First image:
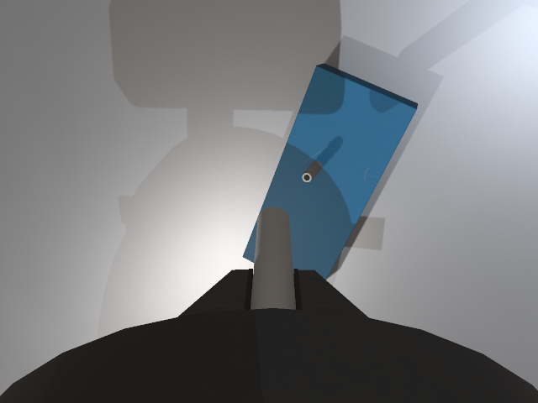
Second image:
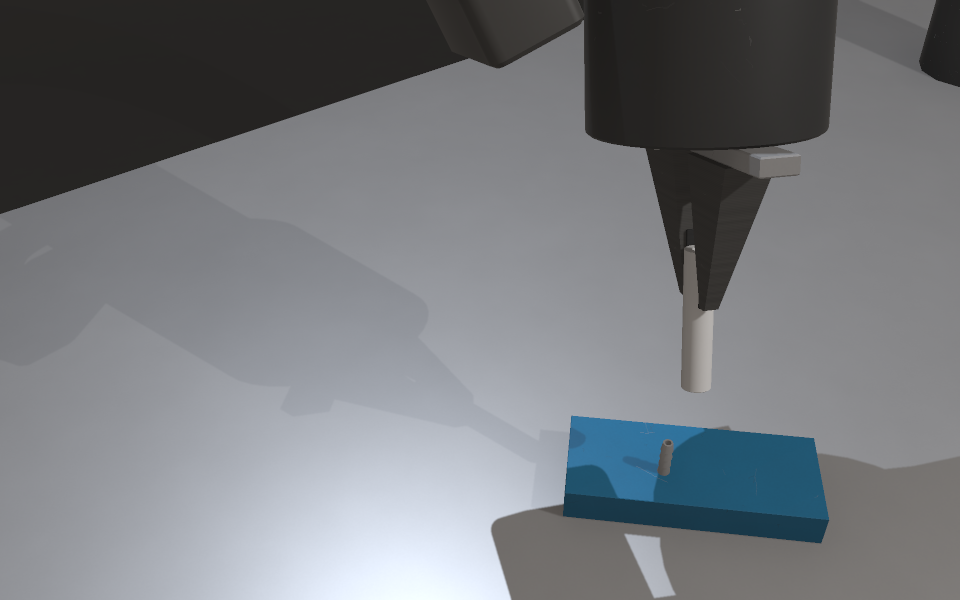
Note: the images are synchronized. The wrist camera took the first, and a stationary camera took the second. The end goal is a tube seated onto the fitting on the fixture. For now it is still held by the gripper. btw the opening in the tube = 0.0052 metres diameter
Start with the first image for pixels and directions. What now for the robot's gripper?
Swing the tube's tail end 19° to the left, pivoting on its leading end. Shift the tube 3 mm to the right and 6 mm toward the top of the picture. Then slide it straight on.
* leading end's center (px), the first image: [273, 220]
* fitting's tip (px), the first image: [306, 177]
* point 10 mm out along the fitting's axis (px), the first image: [299, 186]
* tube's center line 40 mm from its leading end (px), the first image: [273, 296]
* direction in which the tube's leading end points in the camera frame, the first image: [0.00, -0.41, 0.91]
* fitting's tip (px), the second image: [668, 442]
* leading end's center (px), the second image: [695, 387]
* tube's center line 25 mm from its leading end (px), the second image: [697, 320]
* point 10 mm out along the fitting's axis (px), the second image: [671, 423]
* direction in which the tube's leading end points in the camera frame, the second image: [0.05, 0.94, 0.32]
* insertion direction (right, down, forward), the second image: [0.01, 0.78, 0.62]
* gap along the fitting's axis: 30 mm
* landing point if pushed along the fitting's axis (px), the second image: [685, 446]
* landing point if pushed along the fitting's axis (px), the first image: [299, 190]
